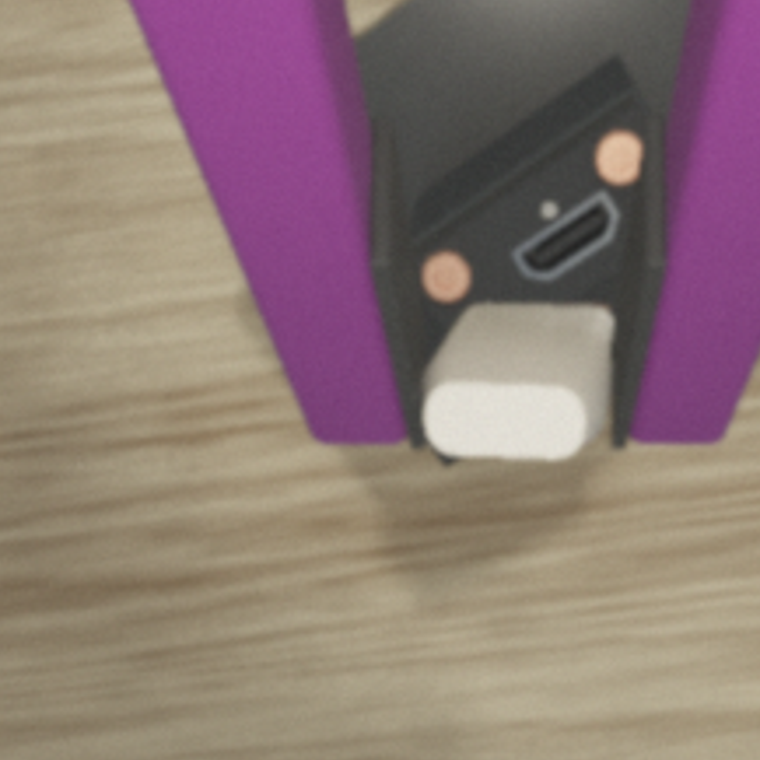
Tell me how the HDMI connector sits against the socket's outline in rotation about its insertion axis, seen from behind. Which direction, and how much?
Clockwise, 33 degrees
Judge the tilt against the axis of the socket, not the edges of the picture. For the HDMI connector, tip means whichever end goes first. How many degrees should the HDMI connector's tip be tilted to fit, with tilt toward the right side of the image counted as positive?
-6°
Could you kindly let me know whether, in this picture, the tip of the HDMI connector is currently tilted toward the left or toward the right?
The tip is tilted toward the right.
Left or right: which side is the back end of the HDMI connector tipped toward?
Left
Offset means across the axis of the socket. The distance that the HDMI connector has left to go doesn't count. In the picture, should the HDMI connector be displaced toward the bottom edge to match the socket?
Yes
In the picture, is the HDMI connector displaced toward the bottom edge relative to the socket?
No
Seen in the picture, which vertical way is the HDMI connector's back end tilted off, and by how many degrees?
Up, 3°
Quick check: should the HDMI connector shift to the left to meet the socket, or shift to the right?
It should shift to the right.
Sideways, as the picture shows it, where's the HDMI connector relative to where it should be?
Too far left
